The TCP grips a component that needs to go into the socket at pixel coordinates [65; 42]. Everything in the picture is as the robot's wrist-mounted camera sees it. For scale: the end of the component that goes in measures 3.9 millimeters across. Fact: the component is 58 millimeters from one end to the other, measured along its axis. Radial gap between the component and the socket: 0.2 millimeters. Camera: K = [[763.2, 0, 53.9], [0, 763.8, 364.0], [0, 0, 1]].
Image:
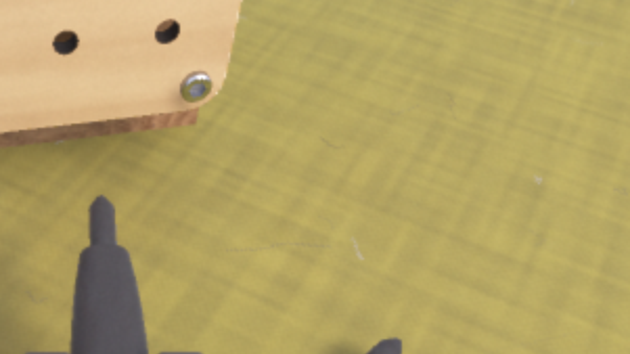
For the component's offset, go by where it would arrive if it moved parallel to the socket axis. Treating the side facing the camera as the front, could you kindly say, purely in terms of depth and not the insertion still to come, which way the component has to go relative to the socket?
Toward the front
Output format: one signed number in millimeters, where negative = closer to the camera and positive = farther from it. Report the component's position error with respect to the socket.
10.0
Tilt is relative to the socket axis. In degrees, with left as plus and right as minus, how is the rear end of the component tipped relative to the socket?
+10°
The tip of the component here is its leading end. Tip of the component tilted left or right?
Right
